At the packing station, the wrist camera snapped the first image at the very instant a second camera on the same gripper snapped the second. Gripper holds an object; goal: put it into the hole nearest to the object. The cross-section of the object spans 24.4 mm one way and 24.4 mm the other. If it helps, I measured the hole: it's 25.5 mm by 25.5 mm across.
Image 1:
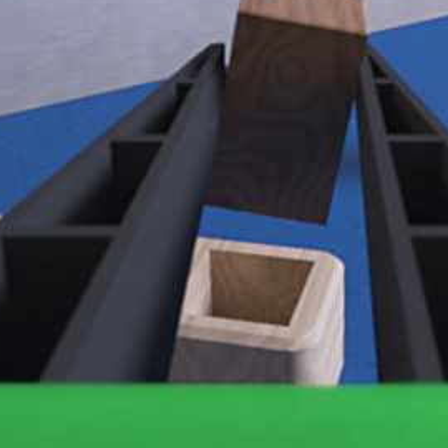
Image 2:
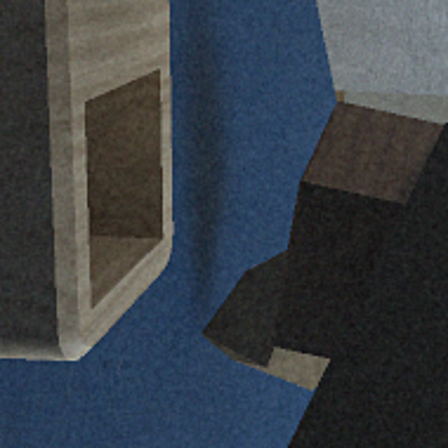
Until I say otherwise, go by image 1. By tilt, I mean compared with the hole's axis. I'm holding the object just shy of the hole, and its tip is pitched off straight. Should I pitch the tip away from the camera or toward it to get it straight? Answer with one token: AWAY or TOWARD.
TOWARD

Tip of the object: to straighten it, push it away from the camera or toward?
Toward

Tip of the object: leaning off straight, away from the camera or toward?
Away

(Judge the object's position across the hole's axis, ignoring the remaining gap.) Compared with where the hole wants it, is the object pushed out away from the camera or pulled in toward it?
Pushed out

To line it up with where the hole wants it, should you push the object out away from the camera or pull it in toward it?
Pull in

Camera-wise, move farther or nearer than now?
Nearer

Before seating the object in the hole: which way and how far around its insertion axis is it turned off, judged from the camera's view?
counterclockwise 12°

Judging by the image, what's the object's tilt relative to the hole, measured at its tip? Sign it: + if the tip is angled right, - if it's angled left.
-11°

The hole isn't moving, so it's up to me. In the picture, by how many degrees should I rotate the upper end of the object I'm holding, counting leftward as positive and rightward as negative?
11°

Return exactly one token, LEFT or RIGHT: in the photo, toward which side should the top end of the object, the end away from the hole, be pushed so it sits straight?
LEFT

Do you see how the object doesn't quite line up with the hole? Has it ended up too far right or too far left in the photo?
It's ended up too far right.
